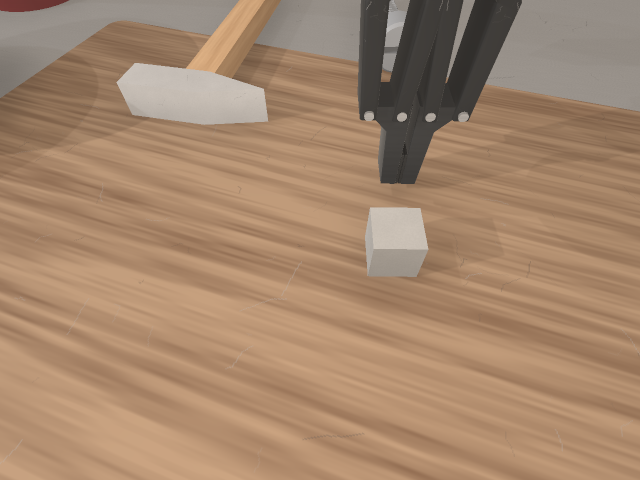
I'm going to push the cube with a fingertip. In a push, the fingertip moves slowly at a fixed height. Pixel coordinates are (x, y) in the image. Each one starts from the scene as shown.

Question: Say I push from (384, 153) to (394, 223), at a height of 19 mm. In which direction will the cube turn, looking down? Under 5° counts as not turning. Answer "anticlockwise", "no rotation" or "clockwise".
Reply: no rotation

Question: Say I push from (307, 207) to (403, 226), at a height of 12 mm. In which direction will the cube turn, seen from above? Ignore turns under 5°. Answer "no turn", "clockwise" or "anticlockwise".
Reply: clockwise

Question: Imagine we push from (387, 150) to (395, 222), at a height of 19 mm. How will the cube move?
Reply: It slides along with almost no turn.

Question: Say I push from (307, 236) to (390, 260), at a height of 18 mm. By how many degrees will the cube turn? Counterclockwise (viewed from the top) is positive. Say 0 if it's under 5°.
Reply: 27
